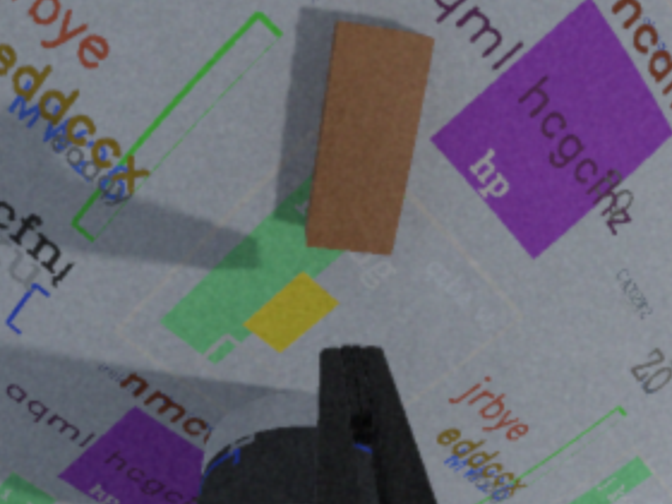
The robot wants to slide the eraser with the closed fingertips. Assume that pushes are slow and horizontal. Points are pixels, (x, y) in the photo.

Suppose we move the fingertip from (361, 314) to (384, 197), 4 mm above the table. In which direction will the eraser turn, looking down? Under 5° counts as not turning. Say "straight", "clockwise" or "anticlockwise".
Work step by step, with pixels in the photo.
In the photo, it goes mostly up.
The center of mass is at (364, 139).
The push's line passes right of the center of mass.
Pushing up, right of the center of mass, turns it counterclockwise.
Answer: anticlockwise
